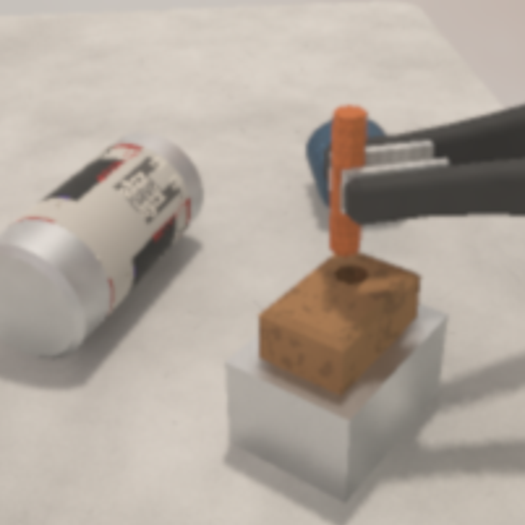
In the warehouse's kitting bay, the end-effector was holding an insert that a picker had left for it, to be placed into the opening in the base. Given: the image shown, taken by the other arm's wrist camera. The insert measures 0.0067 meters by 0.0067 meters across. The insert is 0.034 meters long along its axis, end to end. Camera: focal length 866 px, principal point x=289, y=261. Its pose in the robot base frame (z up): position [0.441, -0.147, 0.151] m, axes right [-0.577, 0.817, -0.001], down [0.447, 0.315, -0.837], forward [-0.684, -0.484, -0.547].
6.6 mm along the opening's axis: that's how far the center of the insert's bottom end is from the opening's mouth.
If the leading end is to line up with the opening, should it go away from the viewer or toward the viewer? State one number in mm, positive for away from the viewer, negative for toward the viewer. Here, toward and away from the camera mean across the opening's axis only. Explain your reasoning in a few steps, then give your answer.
Leading end at x=344, y=249, opening at x=351, y=274
Gap along the axis ≈ 6.6 mm
Pushed straight in, it lands at x=343, y=273
Its miss has a component of 0.8 px away from the viewer
Scale that way ≈ 2.41 px/mm
Offset = 0.8 / 2.41 = 0.3 mm
=> -0.3

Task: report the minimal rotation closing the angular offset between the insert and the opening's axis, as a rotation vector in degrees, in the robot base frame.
[0, 0, 0]

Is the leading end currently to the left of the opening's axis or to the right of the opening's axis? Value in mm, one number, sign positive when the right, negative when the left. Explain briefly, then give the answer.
Leading end at x=344, y=249, opening at x=351, y=274
Gap along the axis ≈ 6.6 mm
Pushed straight in, it lands at x=343, y=273
Its miss has a component of 8.2 px to the left
Scale that way ≈ 4.33 px/mm
Offset = 8.2 / 4.33 = 1.9 mm
=> -1.9

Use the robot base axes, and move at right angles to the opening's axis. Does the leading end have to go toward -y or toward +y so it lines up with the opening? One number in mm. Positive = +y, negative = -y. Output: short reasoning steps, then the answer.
Move to the right ≈ 1.9 mm, along [-0.51, 0.86, 0.00]
Move away from the viewer ≈ -0.3 mm, along [-0.86, -0.51, 0.00]
y: 1.9 × 0.86 + -0.3 × -0.51 = 1.8 mm
=> +1.8

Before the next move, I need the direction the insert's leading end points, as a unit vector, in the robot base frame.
[0.00, 0.00, -1.00]

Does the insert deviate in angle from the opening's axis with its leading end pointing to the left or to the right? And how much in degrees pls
0°
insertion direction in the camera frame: [0.00, 0.84, 0.55]
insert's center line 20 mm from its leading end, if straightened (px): x=347, y=170
